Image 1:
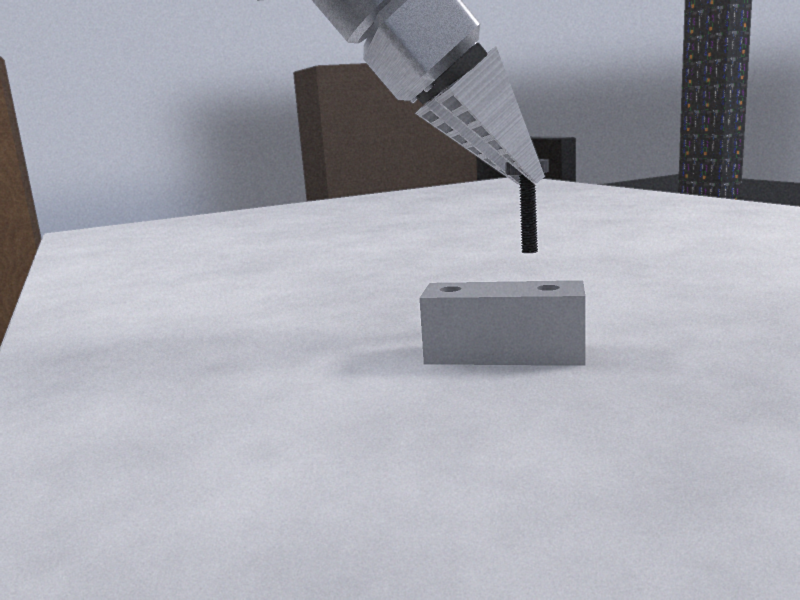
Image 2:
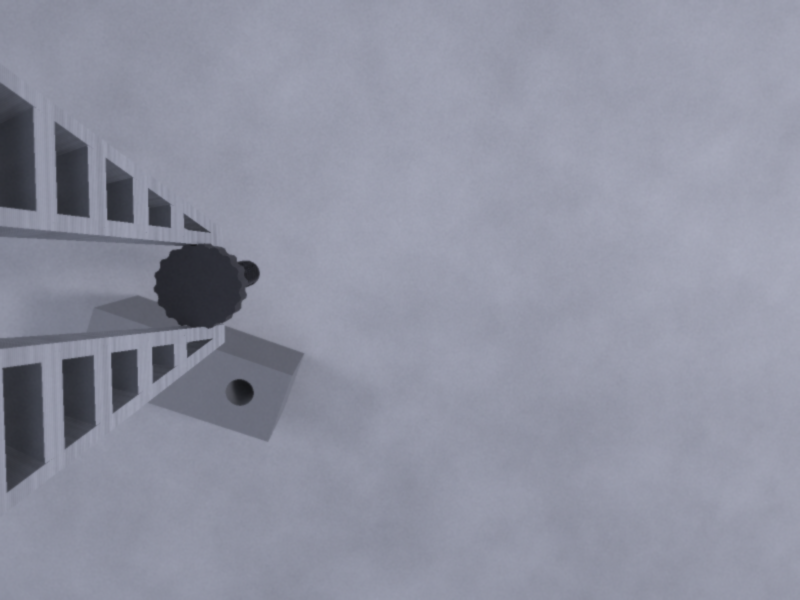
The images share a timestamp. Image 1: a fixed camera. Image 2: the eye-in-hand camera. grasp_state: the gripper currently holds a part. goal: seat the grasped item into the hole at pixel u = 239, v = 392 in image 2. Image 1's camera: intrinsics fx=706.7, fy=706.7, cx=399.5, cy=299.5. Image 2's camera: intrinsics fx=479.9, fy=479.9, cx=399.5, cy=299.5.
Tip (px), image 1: (529, 252)
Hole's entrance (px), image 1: (548, 287)
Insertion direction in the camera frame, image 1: [0.07, 0.96, 0.26]
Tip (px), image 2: (247, 273)
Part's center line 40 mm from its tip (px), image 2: (200, 286)
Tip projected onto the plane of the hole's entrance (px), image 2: (252, 271)
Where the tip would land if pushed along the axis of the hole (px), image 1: (530, 266)
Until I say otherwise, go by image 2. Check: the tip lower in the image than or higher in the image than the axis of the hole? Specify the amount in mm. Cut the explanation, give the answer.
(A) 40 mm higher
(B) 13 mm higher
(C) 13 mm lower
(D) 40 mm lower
A
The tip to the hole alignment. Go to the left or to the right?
Left
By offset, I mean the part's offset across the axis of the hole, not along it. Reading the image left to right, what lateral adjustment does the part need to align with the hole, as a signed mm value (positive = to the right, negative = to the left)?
-6 mm
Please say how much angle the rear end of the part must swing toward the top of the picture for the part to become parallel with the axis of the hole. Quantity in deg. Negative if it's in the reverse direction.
-1
